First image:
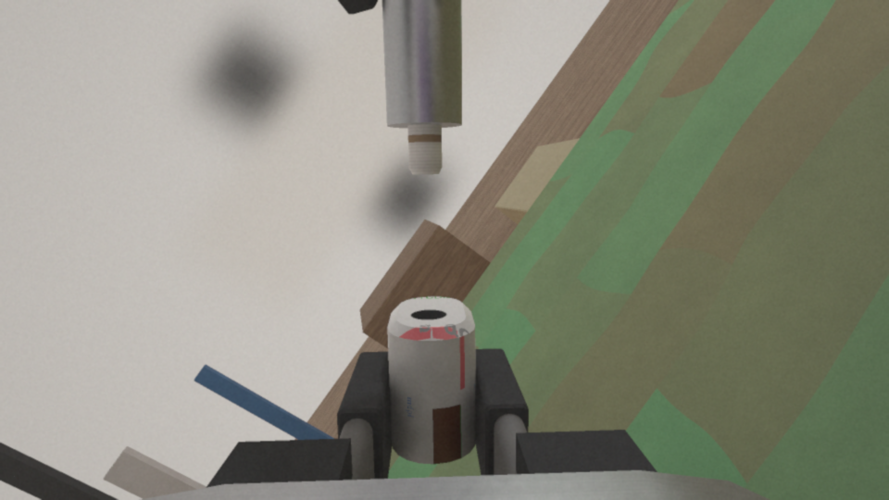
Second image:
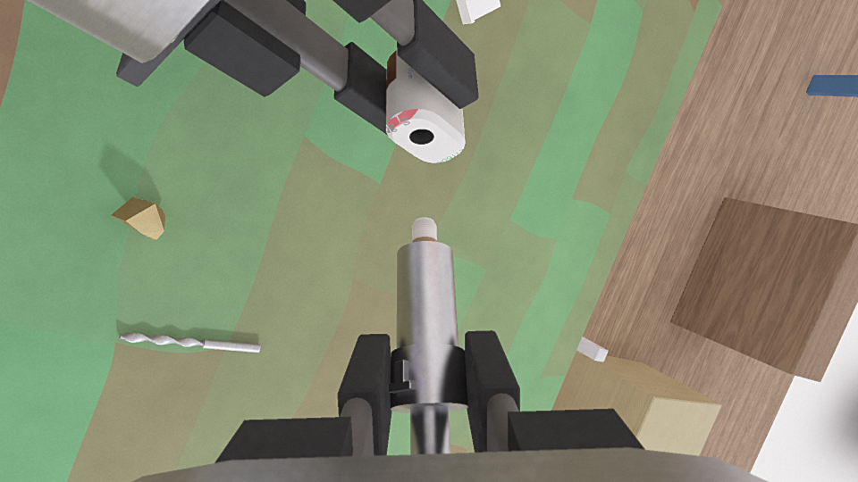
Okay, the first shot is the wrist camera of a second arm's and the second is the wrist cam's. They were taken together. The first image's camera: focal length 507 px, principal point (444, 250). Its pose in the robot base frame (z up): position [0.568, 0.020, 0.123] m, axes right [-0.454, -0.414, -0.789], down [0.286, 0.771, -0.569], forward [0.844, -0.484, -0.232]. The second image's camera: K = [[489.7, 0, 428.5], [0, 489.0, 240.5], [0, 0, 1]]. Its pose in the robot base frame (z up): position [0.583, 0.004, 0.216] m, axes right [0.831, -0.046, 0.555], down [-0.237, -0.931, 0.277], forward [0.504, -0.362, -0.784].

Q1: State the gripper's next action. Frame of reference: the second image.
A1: It's lined up and straight, so push it straight in.
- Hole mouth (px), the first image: (428, 314)
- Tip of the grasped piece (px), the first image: (425, 174)
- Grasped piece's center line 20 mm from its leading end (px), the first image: (423, 66)
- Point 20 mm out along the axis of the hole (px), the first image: (426, 216)
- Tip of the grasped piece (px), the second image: (424, 221)
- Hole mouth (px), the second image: (421, 136)
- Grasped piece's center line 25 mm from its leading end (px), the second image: (426, 312)
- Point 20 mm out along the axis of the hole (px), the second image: (423, 195)
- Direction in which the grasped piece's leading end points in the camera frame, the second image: [-0.03, -0.90, 0.44]
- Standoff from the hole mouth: 28 mm
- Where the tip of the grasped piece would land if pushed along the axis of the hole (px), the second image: (421, 136)
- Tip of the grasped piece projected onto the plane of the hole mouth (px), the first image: (428, 314)
